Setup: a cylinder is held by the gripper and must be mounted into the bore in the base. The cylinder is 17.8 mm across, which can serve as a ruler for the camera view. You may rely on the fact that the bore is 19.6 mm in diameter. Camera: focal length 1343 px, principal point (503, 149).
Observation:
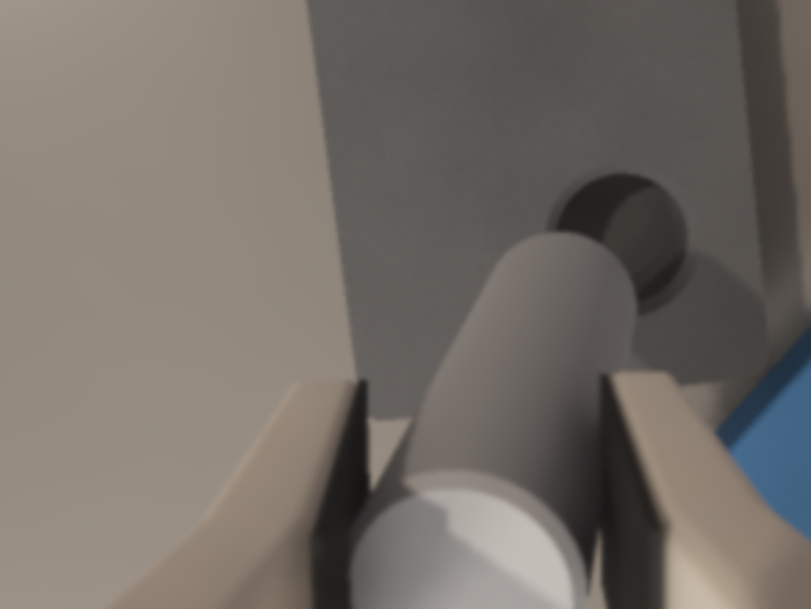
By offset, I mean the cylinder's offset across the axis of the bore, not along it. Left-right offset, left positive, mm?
11.3 mm
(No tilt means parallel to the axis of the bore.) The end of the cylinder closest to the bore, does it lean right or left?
It leans right.
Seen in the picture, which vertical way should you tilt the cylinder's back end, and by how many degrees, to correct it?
Up, 5°
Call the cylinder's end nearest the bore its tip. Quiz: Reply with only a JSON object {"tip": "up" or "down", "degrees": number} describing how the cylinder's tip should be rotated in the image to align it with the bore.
{"tip": "down", "degrees": 5}
